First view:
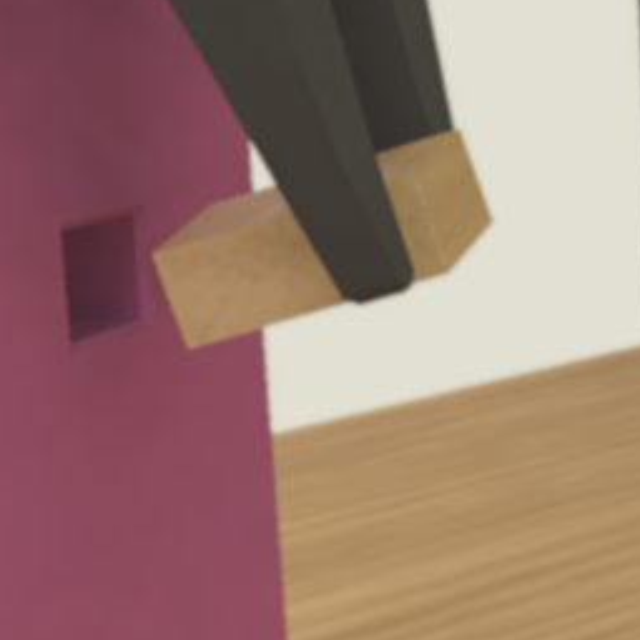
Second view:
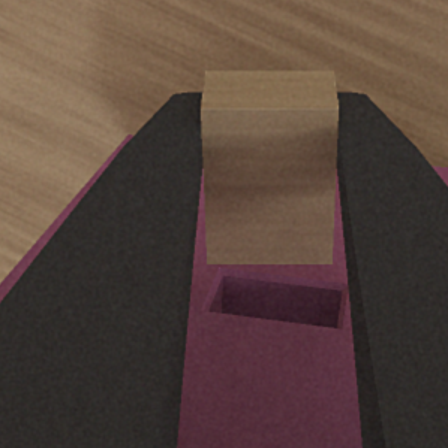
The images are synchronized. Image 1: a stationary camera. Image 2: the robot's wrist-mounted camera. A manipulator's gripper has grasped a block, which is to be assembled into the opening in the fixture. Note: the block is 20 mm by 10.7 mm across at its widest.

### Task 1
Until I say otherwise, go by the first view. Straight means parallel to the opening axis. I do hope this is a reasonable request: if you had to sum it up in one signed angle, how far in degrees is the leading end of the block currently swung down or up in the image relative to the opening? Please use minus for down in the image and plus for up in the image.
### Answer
-13°
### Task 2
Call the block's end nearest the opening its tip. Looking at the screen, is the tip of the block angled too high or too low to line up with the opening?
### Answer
Too low
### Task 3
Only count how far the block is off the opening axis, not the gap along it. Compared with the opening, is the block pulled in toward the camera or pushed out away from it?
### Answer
Pushed out
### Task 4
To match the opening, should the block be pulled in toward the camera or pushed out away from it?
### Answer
Pulled in
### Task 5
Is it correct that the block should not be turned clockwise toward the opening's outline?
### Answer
No
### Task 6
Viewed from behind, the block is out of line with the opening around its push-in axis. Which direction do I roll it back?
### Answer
Clockwise
